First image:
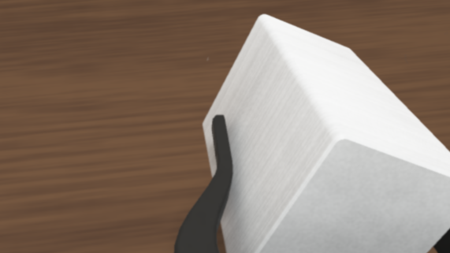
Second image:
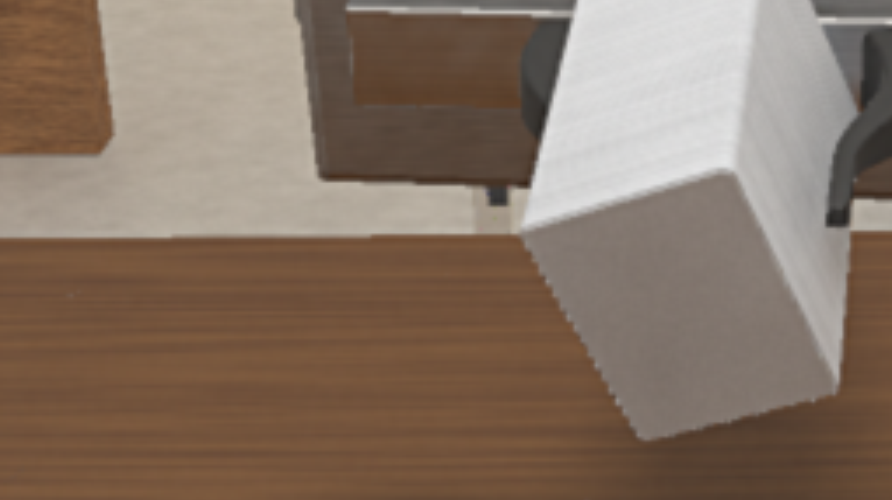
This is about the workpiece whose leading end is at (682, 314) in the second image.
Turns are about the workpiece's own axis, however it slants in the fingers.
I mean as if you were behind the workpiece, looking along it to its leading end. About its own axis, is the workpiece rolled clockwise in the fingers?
yes
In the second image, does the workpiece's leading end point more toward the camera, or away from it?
toward
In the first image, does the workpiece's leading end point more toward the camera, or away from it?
away
